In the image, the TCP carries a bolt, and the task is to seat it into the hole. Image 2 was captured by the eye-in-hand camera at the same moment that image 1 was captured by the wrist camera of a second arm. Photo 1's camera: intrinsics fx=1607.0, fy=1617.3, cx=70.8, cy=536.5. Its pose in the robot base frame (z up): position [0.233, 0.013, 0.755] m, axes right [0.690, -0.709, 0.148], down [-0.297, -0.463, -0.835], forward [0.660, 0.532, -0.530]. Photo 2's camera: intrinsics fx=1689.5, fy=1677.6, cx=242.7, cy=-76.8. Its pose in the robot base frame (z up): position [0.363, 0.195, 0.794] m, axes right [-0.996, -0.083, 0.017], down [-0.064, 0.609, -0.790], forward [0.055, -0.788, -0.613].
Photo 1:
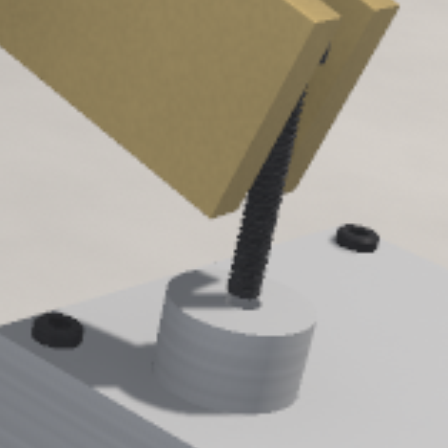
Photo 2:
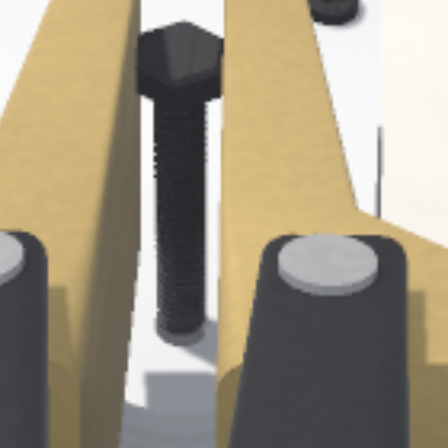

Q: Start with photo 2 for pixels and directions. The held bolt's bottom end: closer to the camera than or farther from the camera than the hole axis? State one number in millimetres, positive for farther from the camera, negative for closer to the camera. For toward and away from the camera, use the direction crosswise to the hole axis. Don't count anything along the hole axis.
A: -0.1
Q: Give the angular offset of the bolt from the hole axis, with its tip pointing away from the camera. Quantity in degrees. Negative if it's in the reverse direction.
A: 0
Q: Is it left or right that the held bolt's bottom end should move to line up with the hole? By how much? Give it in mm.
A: 0.0 mm
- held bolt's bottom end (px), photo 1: (243, 292)
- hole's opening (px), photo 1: (241, 301)
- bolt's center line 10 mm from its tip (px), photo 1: (261, 207)
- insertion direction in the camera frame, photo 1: [-0.15, 0.83, 0.53]
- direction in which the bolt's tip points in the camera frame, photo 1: [-0.15, 0.83, 0.53]
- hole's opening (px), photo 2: (181, 324)
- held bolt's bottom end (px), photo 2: (181, 317)
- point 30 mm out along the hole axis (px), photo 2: (179, 51)
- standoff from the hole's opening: 1.0 mm
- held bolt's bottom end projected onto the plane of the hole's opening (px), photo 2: (181, 325)
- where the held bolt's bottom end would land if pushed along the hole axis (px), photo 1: (241, 300)
